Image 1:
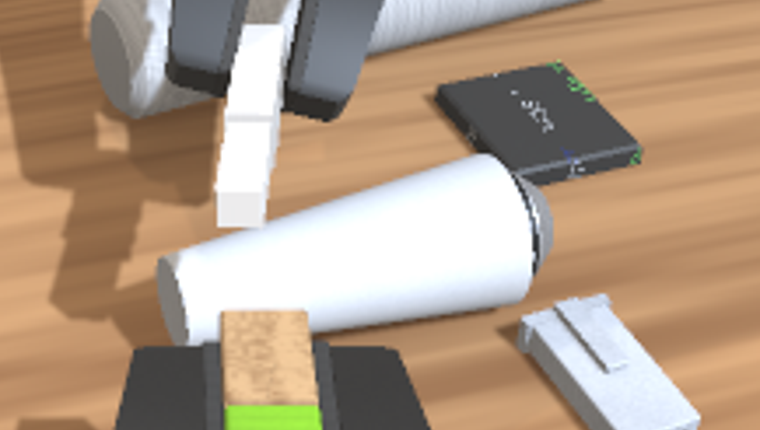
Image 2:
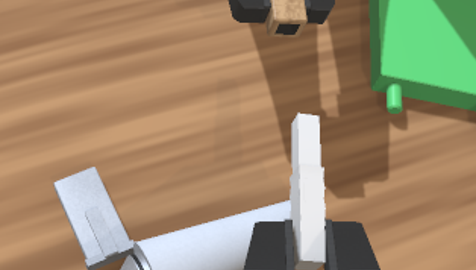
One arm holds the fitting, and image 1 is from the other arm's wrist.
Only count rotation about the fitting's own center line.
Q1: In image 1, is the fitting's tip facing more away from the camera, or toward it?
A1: Toward
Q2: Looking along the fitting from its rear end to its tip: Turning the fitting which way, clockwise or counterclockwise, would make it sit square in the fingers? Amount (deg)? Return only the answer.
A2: Counterclockwise, 14.6 degrees
